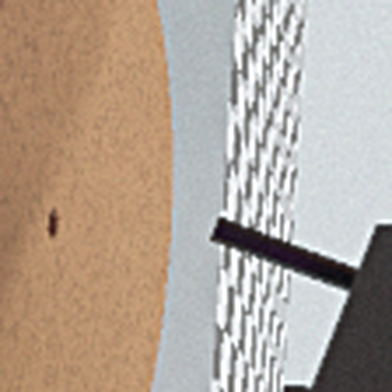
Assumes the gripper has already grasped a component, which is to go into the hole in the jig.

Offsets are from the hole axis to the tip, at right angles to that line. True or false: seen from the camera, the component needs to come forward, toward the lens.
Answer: True
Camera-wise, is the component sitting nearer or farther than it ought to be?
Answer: farther
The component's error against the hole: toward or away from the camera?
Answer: Away
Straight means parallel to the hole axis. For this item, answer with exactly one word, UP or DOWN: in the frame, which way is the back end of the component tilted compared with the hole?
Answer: DOWN
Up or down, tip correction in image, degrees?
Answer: Down 19°
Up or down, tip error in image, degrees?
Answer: Up 19°
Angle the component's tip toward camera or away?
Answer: away
